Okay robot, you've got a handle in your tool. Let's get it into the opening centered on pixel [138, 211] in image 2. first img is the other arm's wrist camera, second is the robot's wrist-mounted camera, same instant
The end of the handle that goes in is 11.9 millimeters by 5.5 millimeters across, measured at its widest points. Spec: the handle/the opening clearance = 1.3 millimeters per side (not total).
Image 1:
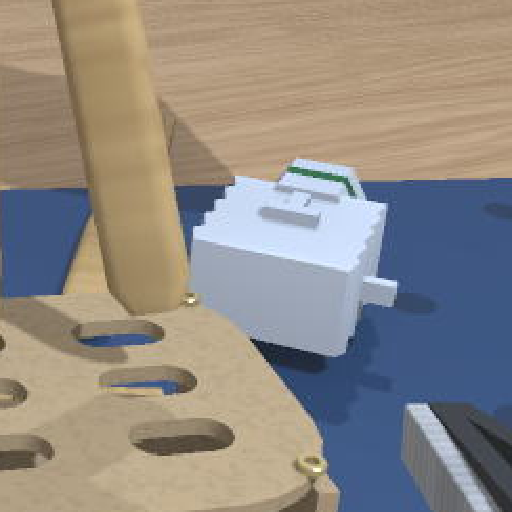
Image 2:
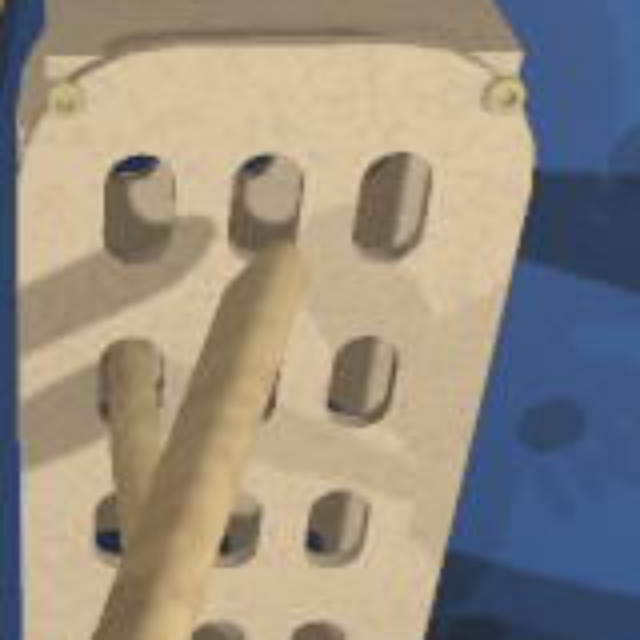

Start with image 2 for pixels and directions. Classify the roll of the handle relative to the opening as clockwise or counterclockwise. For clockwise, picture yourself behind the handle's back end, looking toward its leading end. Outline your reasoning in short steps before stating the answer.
Across its leading end, its midline runs from (261, 252) to (285, 269)
Matched to the opening, that would run from (258, 257) to (288, 263)
So it's rolled about 31° clockwise
So: clockwise

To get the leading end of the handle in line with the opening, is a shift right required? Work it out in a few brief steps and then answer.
Leading end at (273, 260), opening at (138, 211)
Gap along the axis ≈ 11.0 mm
Pushed straight in, it lands at (261, 208)
Its miss has a component of 121.1 px right
Scale that way ≈ 8.92 px/mm
Offset = 121.1 / 8.92 = 13.6 mm
So: no

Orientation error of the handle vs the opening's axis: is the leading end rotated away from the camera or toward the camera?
toward

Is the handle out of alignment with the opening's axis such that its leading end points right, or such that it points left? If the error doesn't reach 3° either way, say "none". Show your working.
Leading end at (273, 260)
50 mm back along its center line: (142, 631)
If it were straight, that would be at (351, 592)
The difference has a component of 214.4 px left
At about 11.97 px/mm, that's 214.4 / 11.97 = 17.9 mm
Its back end leans asin(17.9 / 50) = 21° that way, so its leading end points right
So: right
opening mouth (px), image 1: (118, 332)
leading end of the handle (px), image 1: (154, 311)
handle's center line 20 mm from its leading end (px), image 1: (127, 171)
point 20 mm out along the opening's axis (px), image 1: (128, 212)
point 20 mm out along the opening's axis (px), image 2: (149, 310)
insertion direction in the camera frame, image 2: [0.02, -0.64, 0.77]
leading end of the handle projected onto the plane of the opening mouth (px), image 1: (148, 379)

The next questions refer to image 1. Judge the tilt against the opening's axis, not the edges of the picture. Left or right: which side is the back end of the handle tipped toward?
Left
